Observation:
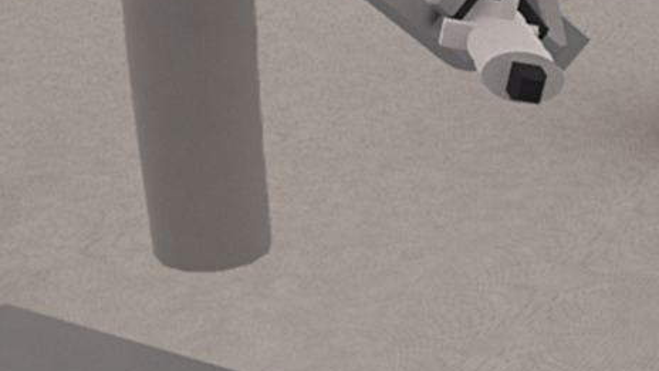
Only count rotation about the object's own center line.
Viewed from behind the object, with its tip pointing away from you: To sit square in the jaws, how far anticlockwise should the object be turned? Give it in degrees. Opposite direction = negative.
28
